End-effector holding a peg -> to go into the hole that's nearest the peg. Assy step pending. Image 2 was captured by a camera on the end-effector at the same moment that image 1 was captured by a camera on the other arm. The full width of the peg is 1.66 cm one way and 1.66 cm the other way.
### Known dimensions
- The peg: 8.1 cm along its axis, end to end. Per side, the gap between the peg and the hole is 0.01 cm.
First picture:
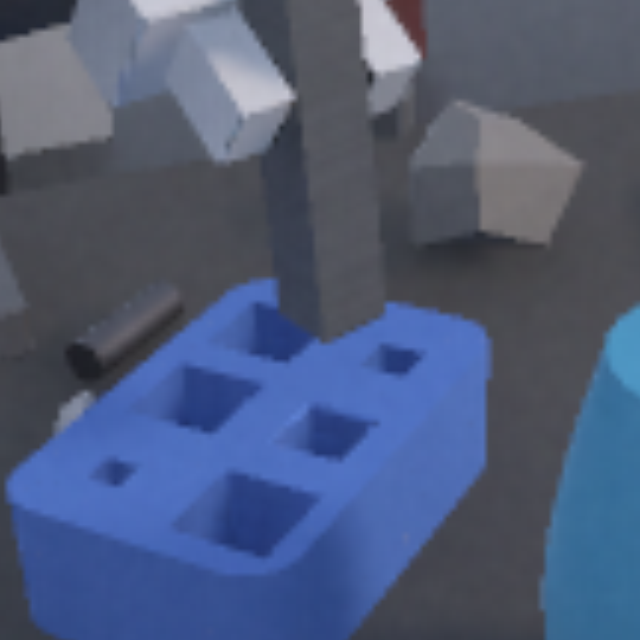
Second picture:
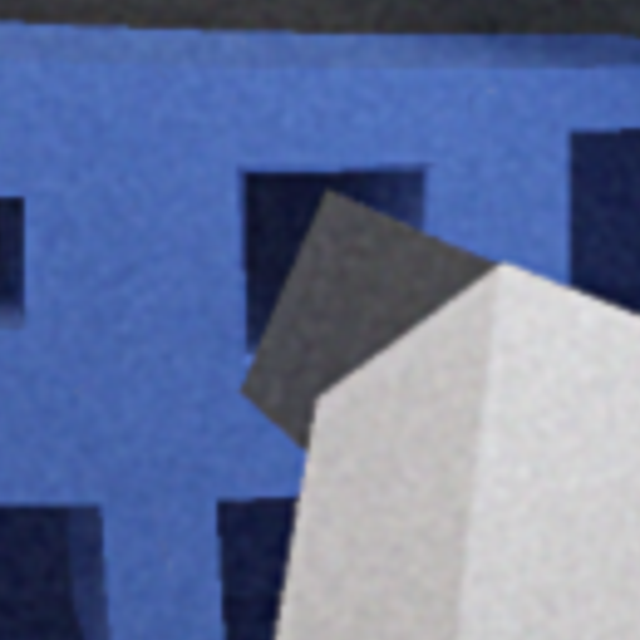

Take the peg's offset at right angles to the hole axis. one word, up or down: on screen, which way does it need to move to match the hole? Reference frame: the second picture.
down
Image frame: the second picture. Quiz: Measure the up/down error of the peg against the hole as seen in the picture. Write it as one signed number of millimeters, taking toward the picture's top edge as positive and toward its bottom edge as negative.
+1.1 mm
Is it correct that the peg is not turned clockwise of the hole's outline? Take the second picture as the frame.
No
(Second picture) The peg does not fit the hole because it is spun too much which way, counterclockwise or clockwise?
clockwise
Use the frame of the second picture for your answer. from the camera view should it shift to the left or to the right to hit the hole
to the right
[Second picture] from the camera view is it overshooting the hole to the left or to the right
to the left
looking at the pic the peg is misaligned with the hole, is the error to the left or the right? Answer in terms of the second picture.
to the left
